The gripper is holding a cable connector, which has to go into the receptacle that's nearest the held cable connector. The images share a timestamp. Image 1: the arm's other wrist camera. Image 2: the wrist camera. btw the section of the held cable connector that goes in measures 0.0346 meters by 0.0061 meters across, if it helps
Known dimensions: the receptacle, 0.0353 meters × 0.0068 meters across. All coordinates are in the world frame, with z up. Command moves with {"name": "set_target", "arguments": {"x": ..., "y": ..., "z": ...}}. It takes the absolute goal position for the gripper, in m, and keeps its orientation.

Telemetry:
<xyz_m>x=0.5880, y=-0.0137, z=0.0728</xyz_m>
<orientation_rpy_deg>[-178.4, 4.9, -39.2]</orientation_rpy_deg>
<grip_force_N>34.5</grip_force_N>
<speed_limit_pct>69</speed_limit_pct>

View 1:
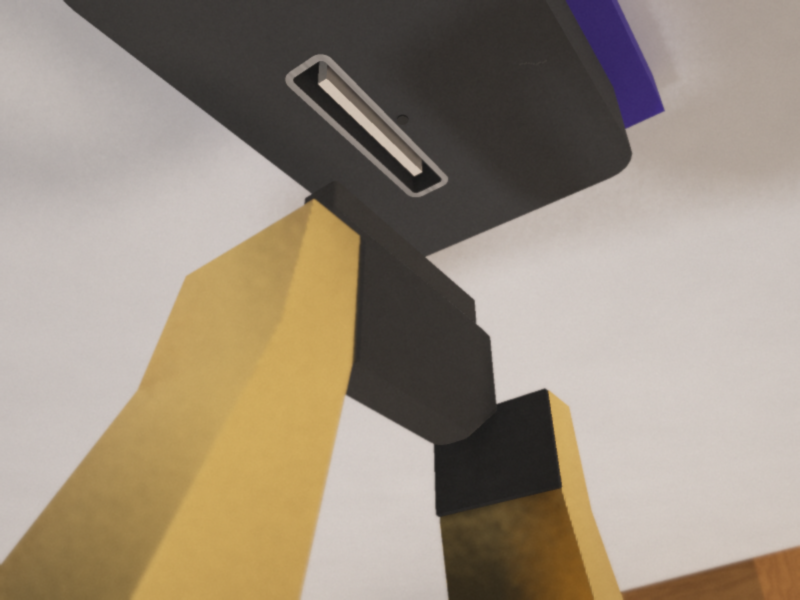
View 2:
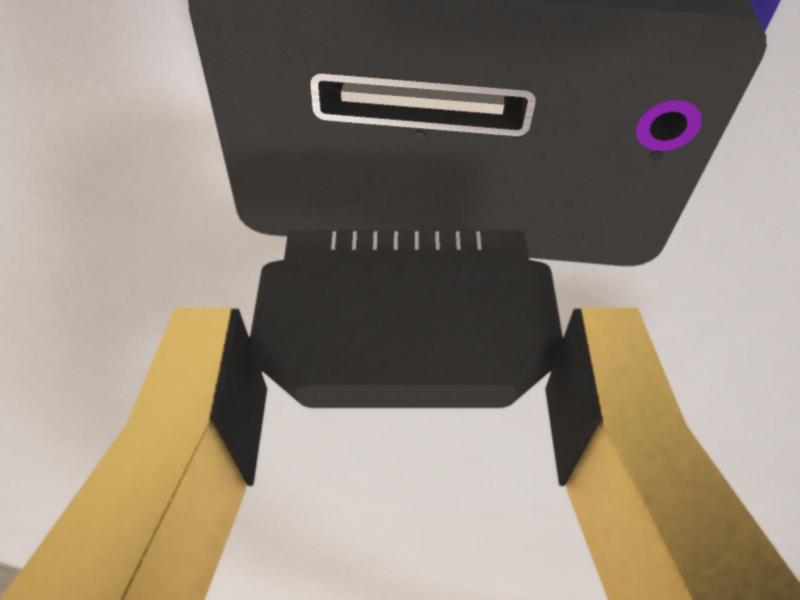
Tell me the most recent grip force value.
34.5 N
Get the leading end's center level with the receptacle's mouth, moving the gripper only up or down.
{"name": "set_target", "arguments": {"x": 0.5880, "y": -0.0137, "z": 0.0450}}
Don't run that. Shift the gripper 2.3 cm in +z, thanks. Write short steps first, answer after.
Now at x=0.5880, y=-0.0137, z=0.0728
Move by x=0.0000, y=0.0000, z=0.0230
x: 0.5880 + 0.0000 = 0.5880
y: -0.0137 + 0.0000 = -0.0137
z: 0.0728 + 0.0230 = 0.0958
So: {"name": "set_target", "arguments": {"x": 0.5880, "y": -0.0137, "z": 0.0958}}
